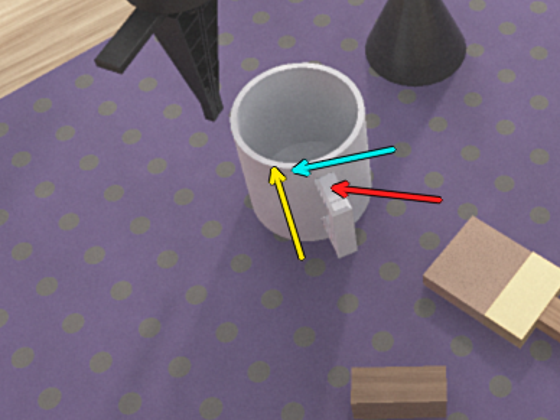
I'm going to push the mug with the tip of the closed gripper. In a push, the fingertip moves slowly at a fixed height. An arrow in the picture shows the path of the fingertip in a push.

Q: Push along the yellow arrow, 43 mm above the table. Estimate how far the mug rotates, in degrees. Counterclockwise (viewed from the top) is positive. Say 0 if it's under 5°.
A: -31

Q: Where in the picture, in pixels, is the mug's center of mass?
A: [309, 166]

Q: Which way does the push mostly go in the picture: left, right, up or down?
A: up
